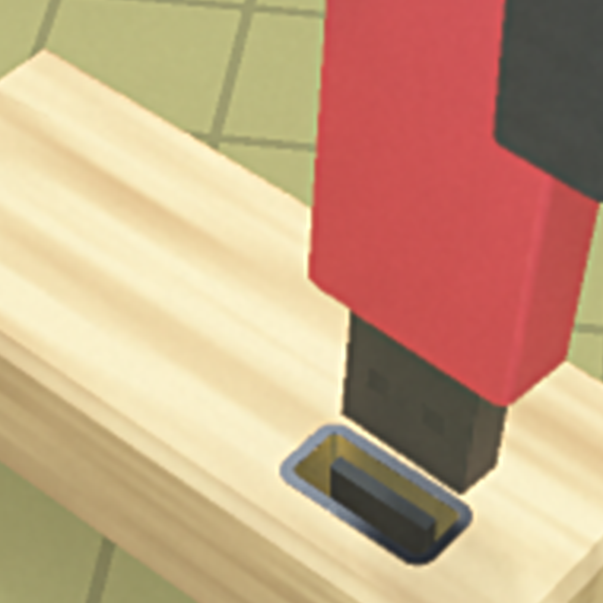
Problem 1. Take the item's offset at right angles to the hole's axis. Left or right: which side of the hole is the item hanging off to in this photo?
right
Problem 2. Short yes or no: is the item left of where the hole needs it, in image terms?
No
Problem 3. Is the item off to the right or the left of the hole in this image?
The right
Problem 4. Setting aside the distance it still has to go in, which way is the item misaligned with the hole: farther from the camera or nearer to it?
Farther
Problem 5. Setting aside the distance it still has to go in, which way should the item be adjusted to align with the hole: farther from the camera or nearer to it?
Nearer
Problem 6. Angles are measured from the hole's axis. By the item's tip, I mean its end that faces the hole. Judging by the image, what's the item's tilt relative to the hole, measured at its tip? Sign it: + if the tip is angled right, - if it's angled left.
-3.4°
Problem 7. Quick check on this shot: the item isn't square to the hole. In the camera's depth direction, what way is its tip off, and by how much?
Toward the camera, 4.3°
